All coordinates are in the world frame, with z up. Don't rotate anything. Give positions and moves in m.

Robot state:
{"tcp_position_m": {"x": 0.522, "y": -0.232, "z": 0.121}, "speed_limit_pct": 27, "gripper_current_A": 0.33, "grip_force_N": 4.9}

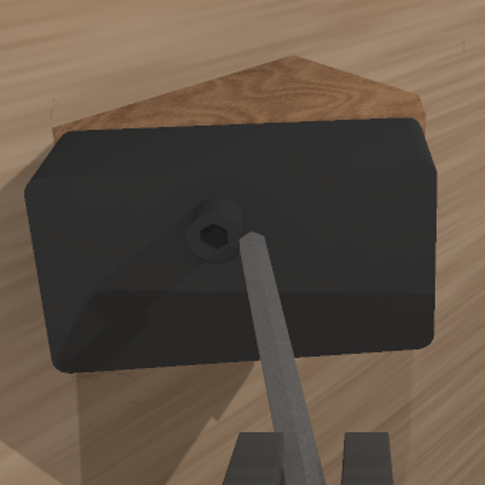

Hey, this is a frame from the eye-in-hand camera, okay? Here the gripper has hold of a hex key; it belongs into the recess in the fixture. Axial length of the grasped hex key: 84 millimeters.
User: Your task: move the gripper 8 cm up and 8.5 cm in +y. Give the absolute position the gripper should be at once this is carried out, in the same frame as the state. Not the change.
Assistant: {"x": 0.522, "y": -0.147, "z": 0.201}
